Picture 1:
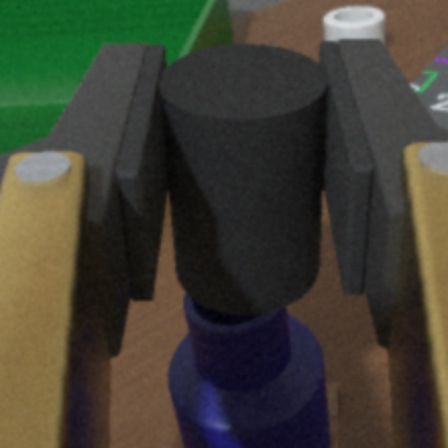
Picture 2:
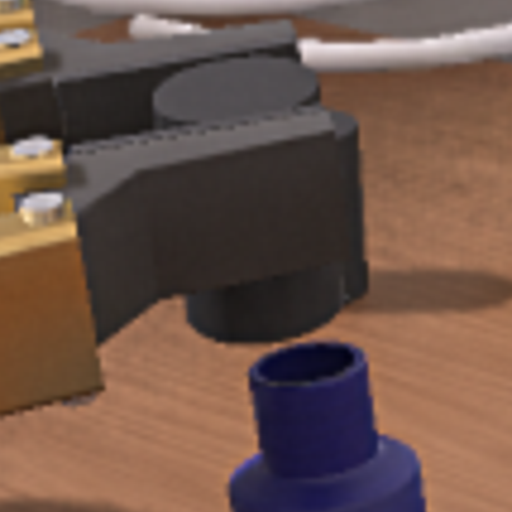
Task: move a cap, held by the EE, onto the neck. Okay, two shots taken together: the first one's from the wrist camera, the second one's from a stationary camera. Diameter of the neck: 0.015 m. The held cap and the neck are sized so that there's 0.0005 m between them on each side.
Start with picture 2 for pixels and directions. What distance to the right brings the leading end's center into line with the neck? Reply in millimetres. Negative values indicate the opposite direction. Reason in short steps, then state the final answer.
Leading end at (266,309), neck at (306,363)
Gap along the axis ≈ 9.0 mm
Pushed straight on, it lands at (277,378)
Its miss has a component of 30.9 px to the left
Scale that way ≈ 8.11 px/mm
Offset = 30.9 / 8.11 = 3.8 mm
=> +3.8

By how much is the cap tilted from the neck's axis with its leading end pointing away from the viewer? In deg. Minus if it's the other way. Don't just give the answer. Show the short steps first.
If it were straight, the cap would be seen about 70° from end-on
It's seen about 64° from end-on
Its rear end leans 70 - 64 = 6° toward the viewer, so its leading end points away from the viewer
=> +6

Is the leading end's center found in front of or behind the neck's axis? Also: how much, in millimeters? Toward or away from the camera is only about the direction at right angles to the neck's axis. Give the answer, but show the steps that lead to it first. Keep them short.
Picture 2: leading end at (266,309), neck at (306,363)
Picture 1: leading end at (247,263), neck at (233,294)
Let g be the gap along the axis, d the offset away from picture 2's camera, and s the offset to the right in picture 2
s ≈ -3.8 mm
In picture 2 it looks 7.1 mm out along the axis: 0.93 g + 0.37 d = 7.1
In picture 1 it looks 2.6 mm across the axis (right is positive): -0.98 d + 0.19 s = 2.6
Solving: g = 9.0 mm, d = -3.4 mm
=> In front, 3.4 mm
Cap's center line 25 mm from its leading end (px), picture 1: (243,100)
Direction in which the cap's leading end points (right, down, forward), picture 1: [0.01, 0.87, 0.50]
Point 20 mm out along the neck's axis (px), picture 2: (282,208)
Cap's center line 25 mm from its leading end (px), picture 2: (238,113)
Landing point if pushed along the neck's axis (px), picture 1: (255,312)
